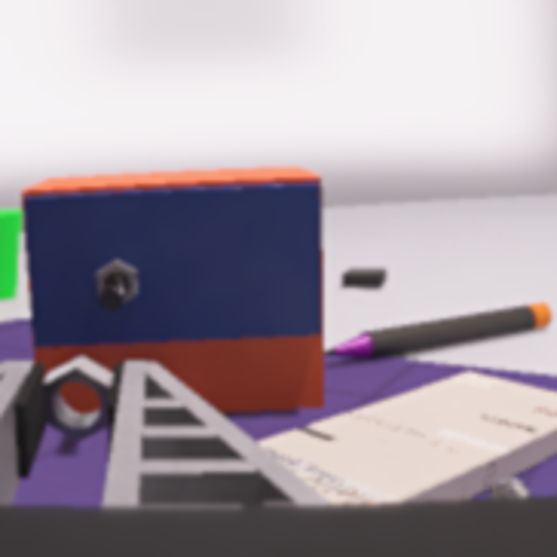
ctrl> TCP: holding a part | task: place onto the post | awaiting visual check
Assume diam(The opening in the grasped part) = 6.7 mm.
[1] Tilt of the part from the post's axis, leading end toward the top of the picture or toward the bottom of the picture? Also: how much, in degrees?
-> Unclear from this view: probably between 11° up and 23° down. A closer look or another angle would help.

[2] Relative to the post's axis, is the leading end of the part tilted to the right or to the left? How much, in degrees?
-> Hard to tell from this view: somewhere between 14° left and 19° right. A closer look or another angle would help.

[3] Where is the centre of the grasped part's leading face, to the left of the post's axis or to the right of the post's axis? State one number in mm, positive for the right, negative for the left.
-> +2.4

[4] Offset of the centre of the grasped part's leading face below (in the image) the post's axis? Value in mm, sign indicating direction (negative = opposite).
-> -3.0

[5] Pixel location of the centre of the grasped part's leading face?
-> [83, 392]

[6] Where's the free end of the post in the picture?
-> [111, 299]

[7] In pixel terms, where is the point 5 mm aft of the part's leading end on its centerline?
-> [76, 404]

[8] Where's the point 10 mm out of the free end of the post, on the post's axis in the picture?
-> [107, 308]

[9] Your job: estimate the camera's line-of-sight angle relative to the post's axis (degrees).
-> 12°

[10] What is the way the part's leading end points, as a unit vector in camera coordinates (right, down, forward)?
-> [0.11, -0.26, 0.96]

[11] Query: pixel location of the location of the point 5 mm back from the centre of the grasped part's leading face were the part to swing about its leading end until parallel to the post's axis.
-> [79, 403]

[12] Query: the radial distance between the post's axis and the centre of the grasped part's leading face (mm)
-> 3.9 mm
